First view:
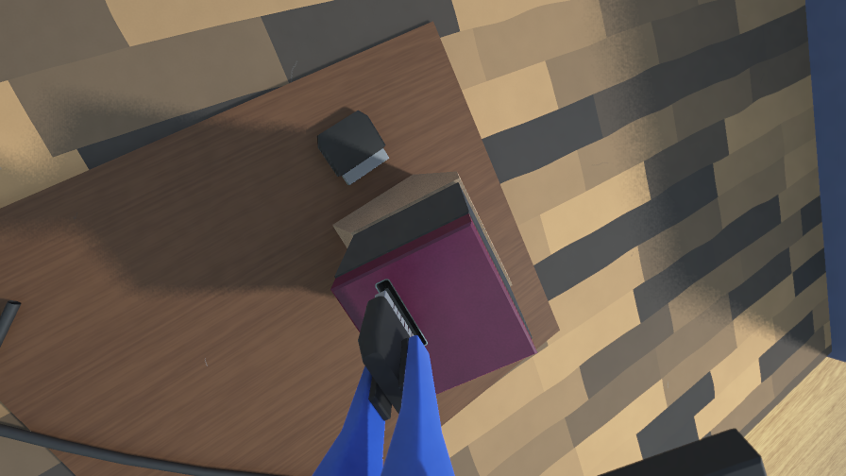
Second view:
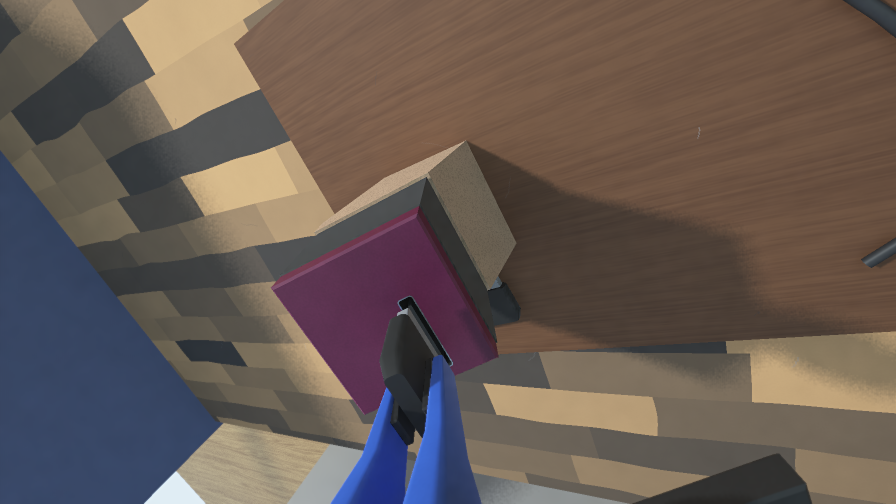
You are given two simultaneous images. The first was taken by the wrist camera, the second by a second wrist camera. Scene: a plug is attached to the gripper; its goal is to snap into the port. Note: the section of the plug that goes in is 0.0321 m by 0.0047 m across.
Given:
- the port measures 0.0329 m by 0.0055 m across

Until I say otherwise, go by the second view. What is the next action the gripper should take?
It's lined up and straight, so slide it straight in.
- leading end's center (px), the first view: x=401, y=325
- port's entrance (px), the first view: x=402, y=315
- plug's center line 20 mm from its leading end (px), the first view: x=398, y=359
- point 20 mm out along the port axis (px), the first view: x=399, y=345
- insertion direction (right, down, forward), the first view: [0.00, -0.35, 0.94]
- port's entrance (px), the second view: x=426, y=334
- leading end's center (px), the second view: x=425, y=345
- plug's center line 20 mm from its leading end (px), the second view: x=421, y=381
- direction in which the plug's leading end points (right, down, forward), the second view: [0.00, -0.35, 0.94]
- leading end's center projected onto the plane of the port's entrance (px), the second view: x=426, y=334
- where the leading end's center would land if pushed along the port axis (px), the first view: x=402, y=315
